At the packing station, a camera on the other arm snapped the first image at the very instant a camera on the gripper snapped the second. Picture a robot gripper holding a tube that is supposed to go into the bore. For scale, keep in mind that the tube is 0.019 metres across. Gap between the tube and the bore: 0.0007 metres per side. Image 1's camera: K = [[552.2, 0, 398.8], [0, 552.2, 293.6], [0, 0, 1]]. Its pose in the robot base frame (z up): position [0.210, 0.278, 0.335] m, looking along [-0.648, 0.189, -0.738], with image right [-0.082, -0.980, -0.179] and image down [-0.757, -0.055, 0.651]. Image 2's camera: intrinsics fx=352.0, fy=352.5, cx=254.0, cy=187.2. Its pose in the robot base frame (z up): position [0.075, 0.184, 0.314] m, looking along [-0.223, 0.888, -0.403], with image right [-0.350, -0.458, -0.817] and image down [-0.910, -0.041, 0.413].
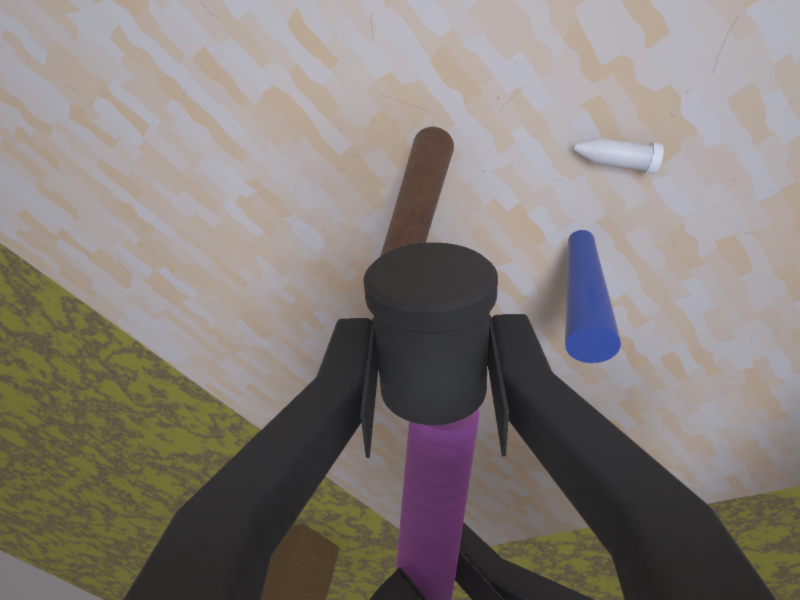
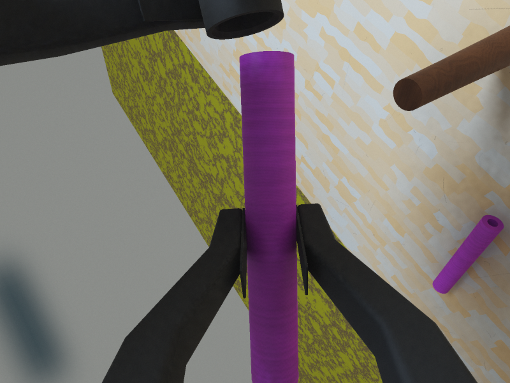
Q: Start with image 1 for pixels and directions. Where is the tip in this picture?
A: (444, 408)

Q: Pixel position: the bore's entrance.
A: (433, 386)

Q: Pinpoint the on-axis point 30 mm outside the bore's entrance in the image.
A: (435, 466)

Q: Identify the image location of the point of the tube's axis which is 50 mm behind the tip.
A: (428, 543)

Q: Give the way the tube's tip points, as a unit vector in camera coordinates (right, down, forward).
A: [0.07, -0.92, -0.40]

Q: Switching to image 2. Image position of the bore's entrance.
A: (245, 25)

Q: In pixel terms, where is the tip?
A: (266, 56)

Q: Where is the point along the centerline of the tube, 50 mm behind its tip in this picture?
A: (270, 198)

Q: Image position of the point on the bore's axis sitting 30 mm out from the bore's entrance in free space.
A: (264, 112)

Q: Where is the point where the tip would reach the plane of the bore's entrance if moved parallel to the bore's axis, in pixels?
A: (259, 22)

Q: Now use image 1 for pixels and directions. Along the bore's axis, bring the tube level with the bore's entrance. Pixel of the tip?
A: (444, 376)

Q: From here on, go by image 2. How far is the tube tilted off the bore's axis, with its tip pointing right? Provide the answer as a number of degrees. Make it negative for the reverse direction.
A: 11

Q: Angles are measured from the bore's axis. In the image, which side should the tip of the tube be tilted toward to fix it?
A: Left

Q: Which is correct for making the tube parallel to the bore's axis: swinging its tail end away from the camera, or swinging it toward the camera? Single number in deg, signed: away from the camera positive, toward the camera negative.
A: 1

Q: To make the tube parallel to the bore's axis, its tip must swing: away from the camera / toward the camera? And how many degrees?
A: toward, 1 degree

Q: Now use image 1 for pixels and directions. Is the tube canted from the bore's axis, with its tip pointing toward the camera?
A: no

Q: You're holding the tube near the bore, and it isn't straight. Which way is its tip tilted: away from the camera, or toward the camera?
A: away
